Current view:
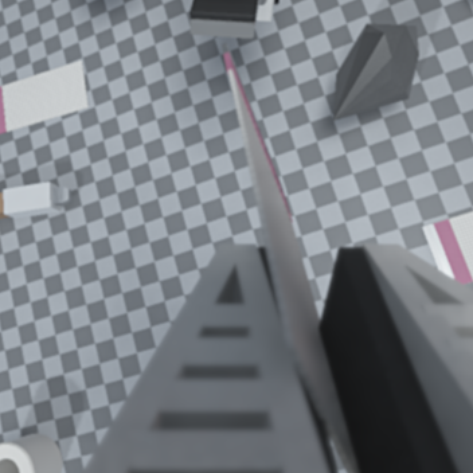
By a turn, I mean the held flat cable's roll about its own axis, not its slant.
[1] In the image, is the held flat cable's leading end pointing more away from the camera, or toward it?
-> away
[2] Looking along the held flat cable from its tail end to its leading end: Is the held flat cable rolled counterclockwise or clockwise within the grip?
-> counterclockwise
